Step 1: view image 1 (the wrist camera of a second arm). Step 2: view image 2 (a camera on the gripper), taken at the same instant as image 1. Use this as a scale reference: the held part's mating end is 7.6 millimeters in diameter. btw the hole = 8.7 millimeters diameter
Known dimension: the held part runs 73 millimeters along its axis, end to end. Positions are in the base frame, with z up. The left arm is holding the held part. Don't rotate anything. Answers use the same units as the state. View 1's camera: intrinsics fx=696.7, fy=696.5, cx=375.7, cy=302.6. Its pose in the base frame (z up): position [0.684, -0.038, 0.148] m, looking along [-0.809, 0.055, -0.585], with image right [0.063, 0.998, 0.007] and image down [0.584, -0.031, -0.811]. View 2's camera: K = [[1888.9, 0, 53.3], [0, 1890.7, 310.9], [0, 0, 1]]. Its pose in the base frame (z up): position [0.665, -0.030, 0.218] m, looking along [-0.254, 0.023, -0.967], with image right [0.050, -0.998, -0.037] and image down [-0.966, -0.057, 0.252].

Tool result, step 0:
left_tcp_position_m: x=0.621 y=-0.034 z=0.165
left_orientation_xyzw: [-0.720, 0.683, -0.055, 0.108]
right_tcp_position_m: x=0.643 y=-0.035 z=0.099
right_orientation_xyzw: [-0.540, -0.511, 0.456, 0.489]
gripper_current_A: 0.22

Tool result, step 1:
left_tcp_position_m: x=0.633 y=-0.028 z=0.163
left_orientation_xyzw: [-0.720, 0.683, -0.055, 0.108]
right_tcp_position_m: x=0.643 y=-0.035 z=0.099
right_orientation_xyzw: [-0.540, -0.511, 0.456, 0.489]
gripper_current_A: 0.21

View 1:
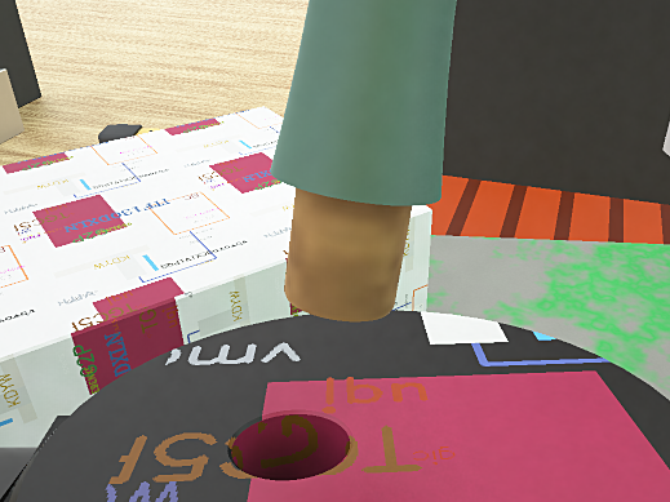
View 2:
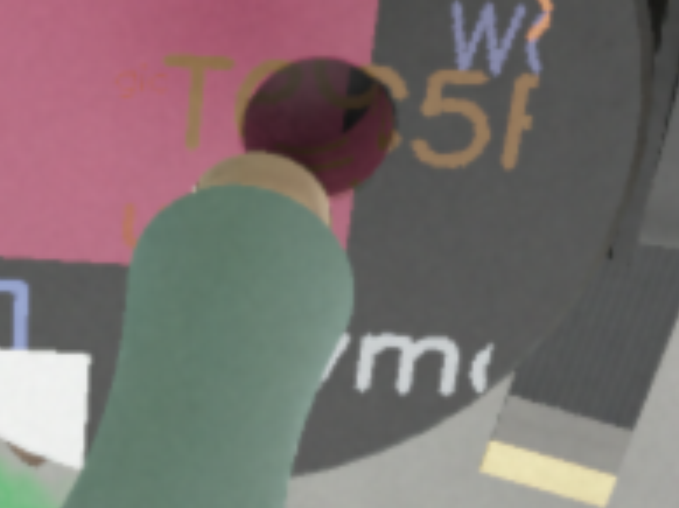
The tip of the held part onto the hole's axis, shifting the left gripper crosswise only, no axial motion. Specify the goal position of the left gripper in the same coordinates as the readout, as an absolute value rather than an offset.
x=0.634 y=-0.032 z=0.163
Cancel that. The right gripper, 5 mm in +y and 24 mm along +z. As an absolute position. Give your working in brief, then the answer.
Now at x=0.643 y=-0.035 z=0.099
Move by x=0.000 y=0.005 z=0.024
x: 0.643 + 0.000 = 0.643
y: -0.035 + 0.005 = -0.030
z: 0.099 + 0.024 = 0.123
Final answer: x=0.643 y=-0.030 z=0.123
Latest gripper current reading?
0.21 A
